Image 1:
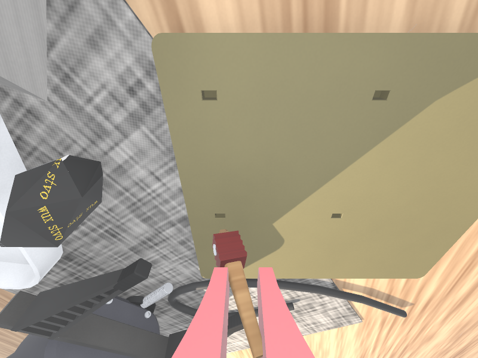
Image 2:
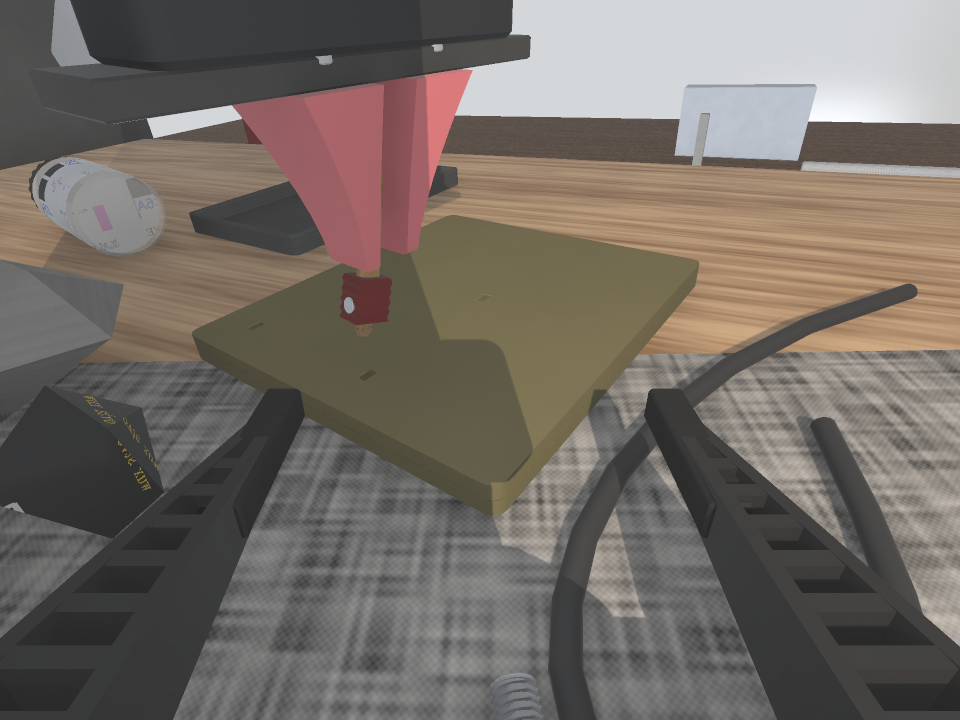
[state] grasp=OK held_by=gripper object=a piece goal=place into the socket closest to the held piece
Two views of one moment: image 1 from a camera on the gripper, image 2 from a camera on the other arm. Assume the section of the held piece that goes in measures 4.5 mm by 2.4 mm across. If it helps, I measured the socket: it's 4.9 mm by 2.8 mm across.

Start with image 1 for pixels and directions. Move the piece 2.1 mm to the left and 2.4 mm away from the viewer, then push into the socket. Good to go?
Not yet. Swing the piece's rear end 17.5° to the left, pivoting on its tip. Twist it 7.9° anticlockwise, as seen from its rear end. Then make that move, and push it straight in.

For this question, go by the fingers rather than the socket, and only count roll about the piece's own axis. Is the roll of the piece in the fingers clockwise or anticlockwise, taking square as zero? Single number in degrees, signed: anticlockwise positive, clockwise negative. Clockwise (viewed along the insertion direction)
-8.1
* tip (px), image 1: [222, 230]
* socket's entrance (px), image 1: [220, 216]
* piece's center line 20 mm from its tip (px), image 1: [234, 270]
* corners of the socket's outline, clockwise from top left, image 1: [215, 213], [224, 213], [225, 218], [215, 218]
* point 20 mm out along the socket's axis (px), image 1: [215, 249]
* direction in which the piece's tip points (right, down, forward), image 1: [-0.30, -0.55, 0.78]
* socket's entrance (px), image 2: [367, 374]
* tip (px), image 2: [362, 335]
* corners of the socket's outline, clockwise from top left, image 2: [358, 377], [370, 369], [376, 371], [364, 380]
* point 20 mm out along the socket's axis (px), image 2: [356, 314]
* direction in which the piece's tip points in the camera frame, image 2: [-0.15, 0.94, 0.31]
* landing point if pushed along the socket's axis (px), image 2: [368, 368]
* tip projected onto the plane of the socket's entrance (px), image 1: [224, 213]
